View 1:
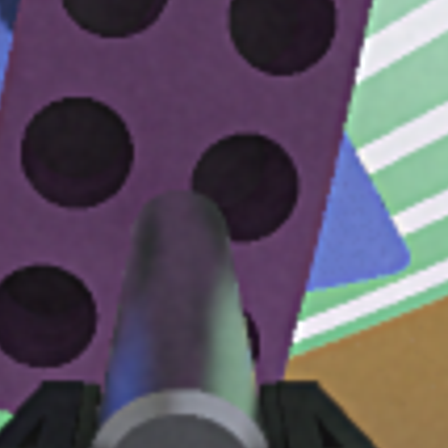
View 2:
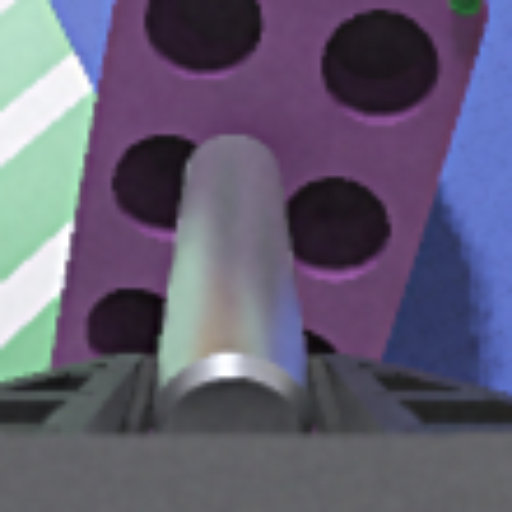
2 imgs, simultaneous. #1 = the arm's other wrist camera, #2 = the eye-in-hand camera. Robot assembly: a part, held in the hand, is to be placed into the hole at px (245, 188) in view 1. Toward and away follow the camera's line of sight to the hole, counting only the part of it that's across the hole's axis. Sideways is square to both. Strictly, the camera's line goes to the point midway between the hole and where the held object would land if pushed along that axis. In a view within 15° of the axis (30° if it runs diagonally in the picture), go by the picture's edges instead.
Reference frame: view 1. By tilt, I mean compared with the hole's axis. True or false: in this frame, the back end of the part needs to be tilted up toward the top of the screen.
True

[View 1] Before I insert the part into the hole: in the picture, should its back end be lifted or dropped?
Lifted

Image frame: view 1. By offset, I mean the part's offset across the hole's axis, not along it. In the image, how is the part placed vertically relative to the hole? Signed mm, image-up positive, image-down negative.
-6.5 mm

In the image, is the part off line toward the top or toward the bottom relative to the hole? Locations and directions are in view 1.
Toward the bottom

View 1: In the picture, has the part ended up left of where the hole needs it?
Yes

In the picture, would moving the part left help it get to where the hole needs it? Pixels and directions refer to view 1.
No

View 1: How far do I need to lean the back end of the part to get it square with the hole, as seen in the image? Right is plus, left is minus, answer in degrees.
6°
